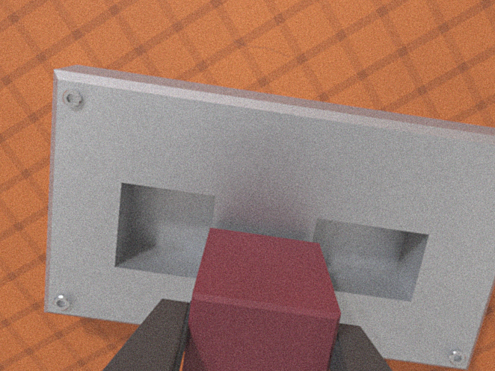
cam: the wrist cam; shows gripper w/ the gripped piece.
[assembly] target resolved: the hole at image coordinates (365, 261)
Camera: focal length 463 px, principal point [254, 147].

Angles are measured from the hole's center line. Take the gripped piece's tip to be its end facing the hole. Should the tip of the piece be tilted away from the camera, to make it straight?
No
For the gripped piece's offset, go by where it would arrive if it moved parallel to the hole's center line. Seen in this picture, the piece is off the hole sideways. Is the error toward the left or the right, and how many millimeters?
Toward the left, 25.7 mm
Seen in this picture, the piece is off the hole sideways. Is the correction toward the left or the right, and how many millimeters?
Toward the right, 25.7 mm
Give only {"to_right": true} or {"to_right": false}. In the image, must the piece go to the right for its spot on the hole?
{"to_right": true}
